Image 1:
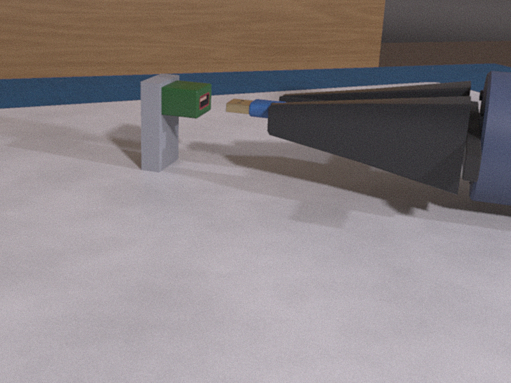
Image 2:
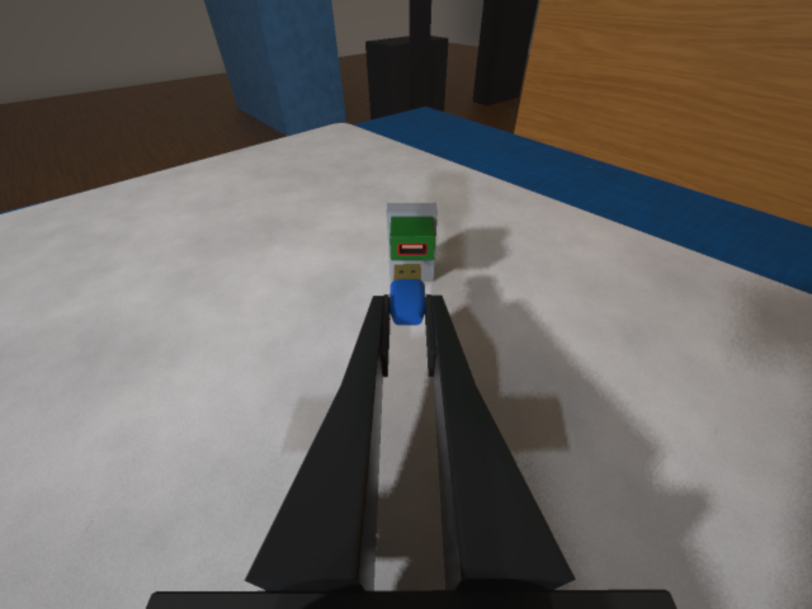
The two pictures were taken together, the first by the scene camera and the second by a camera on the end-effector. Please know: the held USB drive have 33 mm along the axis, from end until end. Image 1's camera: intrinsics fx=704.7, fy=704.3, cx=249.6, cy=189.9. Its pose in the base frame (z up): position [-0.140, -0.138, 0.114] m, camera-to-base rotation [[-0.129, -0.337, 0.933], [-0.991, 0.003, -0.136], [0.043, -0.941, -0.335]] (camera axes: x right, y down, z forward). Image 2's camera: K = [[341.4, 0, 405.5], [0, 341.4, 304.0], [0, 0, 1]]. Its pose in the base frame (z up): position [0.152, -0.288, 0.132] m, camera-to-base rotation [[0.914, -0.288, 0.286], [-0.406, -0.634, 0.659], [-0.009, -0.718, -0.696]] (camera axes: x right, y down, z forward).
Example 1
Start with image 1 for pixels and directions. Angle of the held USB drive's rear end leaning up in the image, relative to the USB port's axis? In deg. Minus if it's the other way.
0

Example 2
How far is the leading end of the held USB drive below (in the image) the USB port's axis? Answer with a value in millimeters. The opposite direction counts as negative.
+0.7

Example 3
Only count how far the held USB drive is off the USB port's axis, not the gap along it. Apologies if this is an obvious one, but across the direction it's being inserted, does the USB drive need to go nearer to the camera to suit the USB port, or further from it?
further

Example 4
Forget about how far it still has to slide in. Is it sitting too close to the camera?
Yes
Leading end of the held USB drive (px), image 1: [229, 105]
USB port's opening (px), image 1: [204, 100]
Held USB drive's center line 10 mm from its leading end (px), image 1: [248, 107]
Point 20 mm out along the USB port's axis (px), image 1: [242, 104]
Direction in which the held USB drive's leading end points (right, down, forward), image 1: [-0.96, -0.13, 0.25]
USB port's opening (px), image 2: [412, 249]
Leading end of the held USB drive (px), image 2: [407, 267]
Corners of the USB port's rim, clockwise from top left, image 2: [399, 245], [425, 244], [425, 253], [399, 253]
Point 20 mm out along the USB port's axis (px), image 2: [413, 275]
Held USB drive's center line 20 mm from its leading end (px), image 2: [407, 298]
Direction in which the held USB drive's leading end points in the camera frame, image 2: [0.00, -0.70, 0.72]
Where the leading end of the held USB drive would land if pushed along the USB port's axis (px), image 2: [407, 249]
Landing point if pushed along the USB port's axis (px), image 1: [202, 102]
